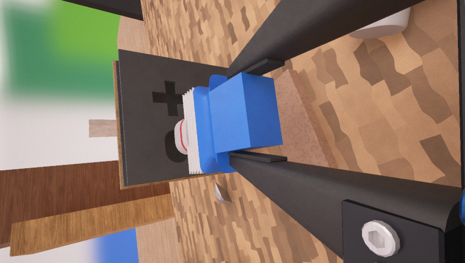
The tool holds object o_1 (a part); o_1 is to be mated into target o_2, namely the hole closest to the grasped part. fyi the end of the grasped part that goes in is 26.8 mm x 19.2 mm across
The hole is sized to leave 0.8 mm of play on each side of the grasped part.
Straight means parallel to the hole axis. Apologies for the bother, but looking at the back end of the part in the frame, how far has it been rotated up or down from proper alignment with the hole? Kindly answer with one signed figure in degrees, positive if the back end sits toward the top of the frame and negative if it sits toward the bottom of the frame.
-5°
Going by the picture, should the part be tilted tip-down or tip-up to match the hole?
tip-down
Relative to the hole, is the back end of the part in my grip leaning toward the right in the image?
Yes
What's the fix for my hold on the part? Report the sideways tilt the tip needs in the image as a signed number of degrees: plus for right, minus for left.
3°
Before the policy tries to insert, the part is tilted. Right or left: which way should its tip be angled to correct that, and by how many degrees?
Right, 3 degrees
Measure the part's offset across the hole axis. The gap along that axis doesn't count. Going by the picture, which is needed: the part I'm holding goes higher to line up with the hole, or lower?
lower
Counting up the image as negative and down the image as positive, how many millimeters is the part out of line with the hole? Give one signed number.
-2.2 mm
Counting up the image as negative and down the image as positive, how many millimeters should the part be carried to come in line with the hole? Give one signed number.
+2.2 mm
